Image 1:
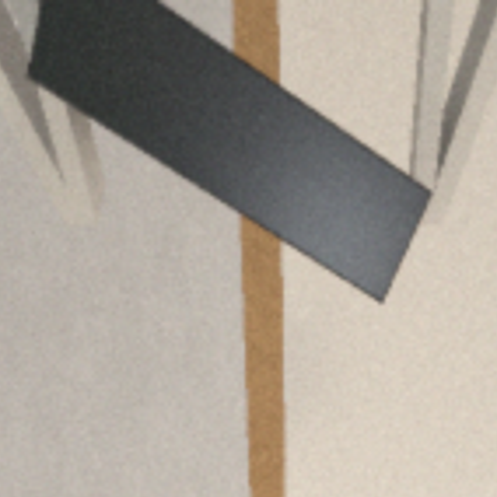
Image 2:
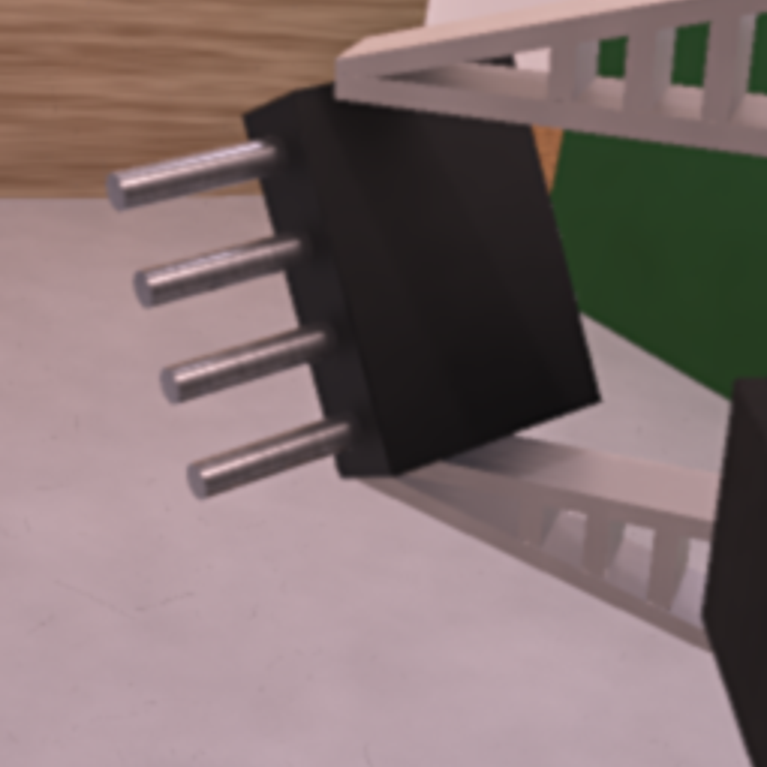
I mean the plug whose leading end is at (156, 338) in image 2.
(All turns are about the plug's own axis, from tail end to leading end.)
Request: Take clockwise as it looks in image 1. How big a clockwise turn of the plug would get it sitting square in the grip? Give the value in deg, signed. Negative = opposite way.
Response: -27
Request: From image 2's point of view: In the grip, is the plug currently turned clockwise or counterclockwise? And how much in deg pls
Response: Counterclockwise, 27°
